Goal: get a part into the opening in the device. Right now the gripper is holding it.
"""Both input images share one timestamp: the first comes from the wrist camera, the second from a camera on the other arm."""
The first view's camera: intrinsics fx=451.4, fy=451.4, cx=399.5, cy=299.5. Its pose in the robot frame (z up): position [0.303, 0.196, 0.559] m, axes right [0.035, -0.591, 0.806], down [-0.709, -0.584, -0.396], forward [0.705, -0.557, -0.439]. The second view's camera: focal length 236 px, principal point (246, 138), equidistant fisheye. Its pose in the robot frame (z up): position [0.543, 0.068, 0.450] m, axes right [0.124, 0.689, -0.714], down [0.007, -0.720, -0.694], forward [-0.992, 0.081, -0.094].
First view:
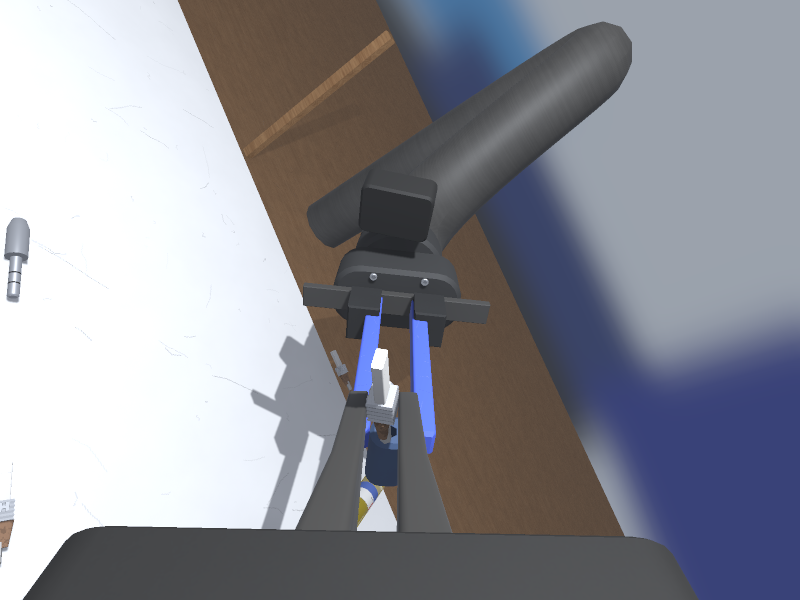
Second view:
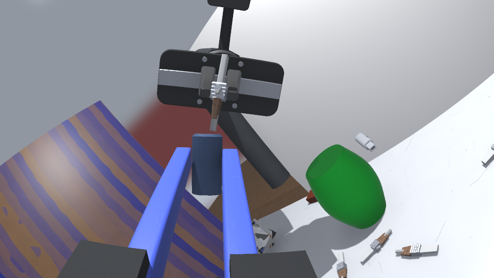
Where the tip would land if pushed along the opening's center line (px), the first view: (385, 441)
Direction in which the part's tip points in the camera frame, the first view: [0.02, 0.70, 0.71]
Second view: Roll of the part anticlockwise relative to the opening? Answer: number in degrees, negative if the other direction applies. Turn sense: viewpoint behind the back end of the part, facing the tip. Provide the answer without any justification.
-11
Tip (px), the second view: (212, 130)
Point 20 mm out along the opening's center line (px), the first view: (396, 405)
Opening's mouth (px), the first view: (391, 431)
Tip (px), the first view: (385, 438)
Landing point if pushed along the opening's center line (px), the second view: (212, 134)
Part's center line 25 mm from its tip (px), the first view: (383, 404)
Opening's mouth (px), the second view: (209, 134)
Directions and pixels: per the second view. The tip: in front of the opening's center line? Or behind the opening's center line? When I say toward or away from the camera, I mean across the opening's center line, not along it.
Behind
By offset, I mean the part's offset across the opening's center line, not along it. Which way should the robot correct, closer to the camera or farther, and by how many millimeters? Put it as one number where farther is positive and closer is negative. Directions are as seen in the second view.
-4.5 mm
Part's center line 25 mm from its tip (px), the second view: (218, 93)
